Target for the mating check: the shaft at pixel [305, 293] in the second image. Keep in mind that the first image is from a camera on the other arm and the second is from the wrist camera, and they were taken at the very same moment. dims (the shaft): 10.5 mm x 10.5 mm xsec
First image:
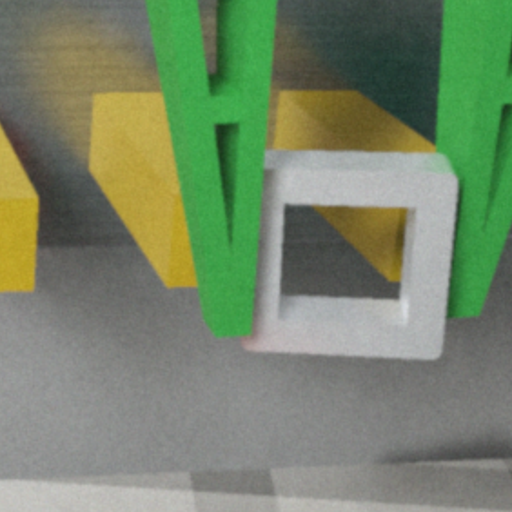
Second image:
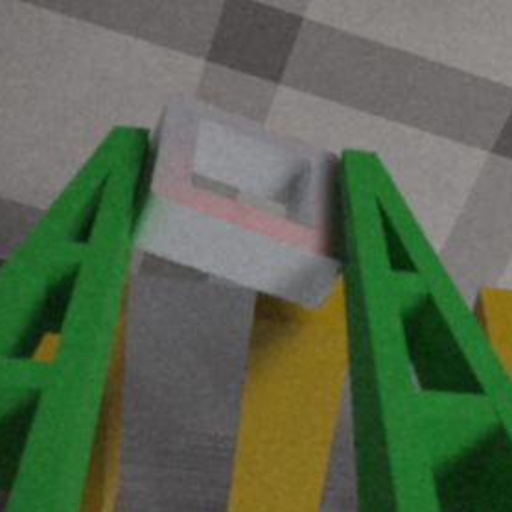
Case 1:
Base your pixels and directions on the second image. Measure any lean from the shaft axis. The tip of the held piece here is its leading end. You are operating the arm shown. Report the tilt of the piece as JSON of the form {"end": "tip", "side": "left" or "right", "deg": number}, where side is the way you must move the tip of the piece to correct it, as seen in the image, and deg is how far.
{"end": "tip", "side": "right", "deg": 17.4}
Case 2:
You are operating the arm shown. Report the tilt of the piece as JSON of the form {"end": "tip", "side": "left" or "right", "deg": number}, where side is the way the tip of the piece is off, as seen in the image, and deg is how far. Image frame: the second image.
{"end": "tip", "side": "left", "deg": 17.4}
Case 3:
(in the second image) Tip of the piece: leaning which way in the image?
Left
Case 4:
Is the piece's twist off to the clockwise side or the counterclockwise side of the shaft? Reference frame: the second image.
counterclockwise
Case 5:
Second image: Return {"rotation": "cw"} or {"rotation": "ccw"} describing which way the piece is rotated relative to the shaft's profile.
{"rotation": "ccw"}
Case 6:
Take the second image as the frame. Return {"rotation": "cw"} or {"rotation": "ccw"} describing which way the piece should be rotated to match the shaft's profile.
{"rotation": "cw"}
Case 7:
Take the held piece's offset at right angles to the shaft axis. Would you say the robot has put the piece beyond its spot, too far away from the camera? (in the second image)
No
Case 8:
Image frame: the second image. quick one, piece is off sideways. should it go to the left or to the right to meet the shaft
to the right
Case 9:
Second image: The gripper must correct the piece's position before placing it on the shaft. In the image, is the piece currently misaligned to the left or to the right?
To the left
